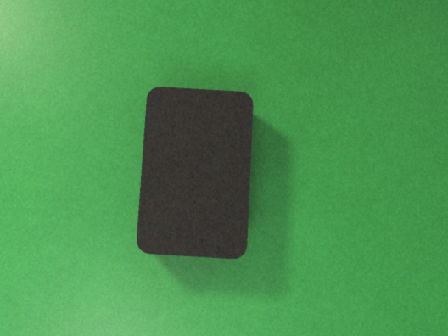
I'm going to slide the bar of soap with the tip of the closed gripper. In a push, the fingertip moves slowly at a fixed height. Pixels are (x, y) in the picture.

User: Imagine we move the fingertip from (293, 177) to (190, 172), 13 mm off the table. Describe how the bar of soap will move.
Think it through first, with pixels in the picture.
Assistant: In the picture, it goes mostly left.
The center of mass is at (195, 172).
The push's line passes through the center of mass.
Pushing left, through the center of mass, slides it with almost no turn.
Answer: It slides along with almost no turn.
